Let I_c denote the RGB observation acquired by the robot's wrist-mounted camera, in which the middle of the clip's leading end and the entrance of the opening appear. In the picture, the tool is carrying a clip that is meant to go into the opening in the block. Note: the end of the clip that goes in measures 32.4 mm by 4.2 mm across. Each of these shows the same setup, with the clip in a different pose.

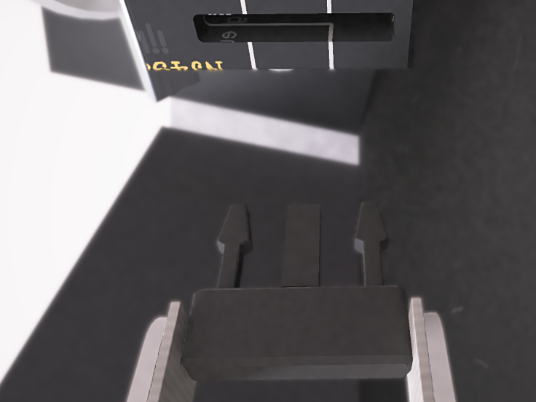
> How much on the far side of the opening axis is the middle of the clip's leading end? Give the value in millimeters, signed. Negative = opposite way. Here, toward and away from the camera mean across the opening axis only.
32.8
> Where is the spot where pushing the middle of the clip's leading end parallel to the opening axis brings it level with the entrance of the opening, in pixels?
(308, 172)

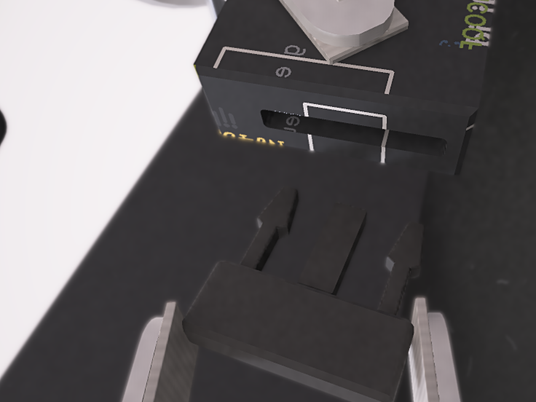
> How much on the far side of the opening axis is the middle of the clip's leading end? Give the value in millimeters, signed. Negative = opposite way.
15.5
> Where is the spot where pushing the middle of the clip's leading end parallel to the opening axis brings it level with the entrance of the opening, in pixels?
(359, 183)

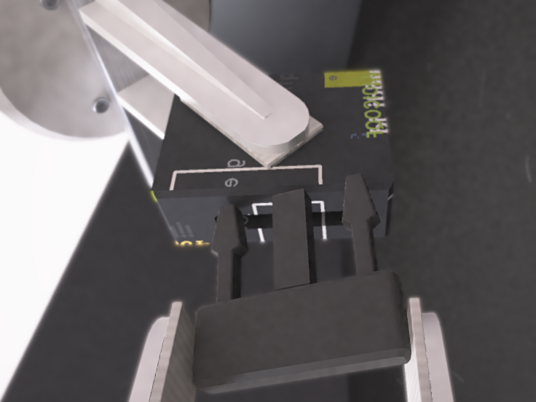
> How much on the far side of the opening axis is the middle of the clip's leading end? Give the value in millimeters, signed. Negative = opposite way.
-9.6
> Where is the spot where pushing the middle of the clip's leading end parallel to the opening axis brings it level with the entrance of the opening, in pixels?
(291, 190)

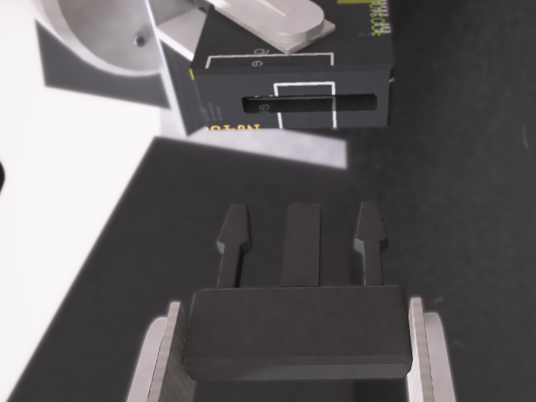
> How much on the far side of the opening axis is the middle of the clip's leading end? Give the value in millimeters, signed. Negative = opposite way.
0.0
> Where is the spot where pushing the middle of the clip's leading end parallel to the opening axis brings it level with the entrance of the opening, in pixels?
(309, 103)

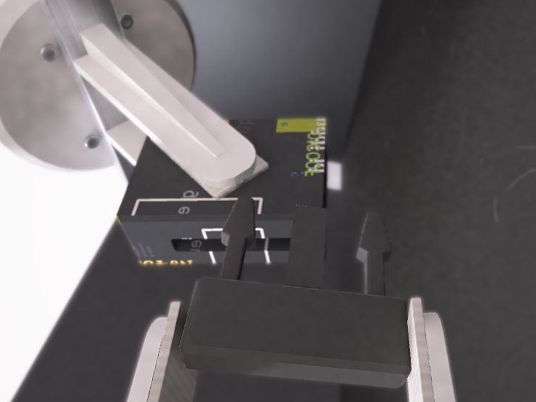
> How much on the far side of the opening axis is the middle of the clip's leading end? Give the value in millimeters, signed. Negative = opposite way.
-23.3
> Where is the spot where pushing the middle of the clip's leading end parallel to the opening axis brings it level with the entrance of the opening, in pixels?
(311, 185)

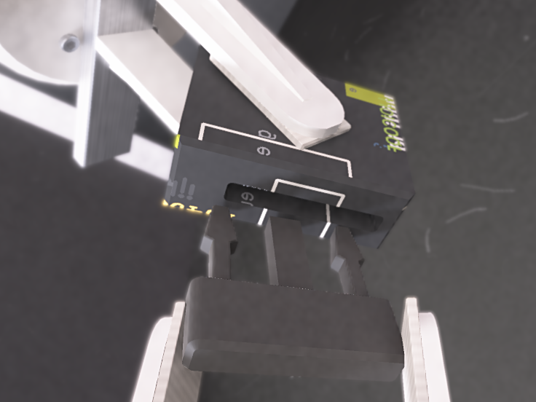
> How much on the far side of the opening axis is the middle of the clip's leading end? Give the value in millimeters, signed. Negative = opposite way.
3.1
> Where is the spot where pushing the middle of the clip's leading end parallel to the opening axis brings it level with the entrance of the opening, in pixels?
(281, 219)

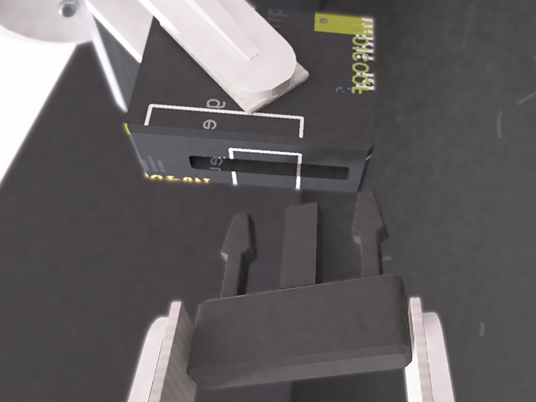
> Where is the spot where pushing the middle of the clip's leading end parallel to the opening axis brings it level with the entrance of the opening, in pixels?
(307, 170)

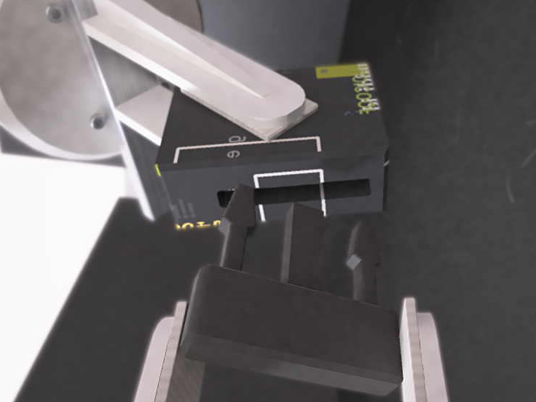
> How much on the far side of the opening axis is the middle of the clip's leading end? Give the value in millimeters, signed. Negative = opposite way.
-2.3
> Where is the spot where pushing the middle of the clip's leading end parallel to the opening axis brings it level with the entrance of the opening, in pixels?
(303, 184)
